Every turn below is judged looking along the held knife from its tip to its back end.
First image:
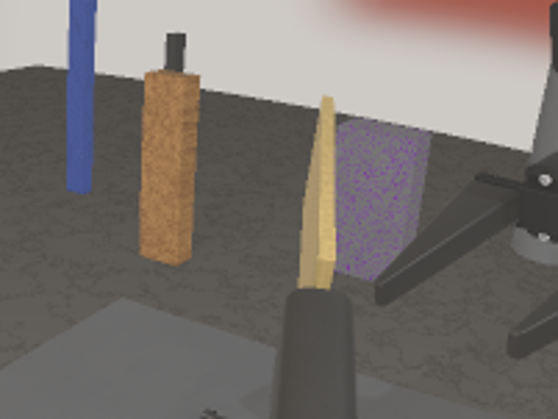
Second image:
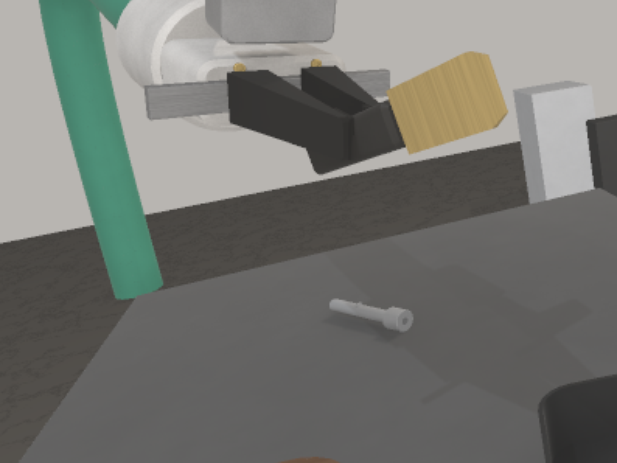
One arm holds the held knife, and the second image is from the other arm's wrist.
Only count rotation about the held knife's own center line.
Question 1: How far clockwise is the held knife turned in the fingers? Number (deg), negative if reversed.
-8
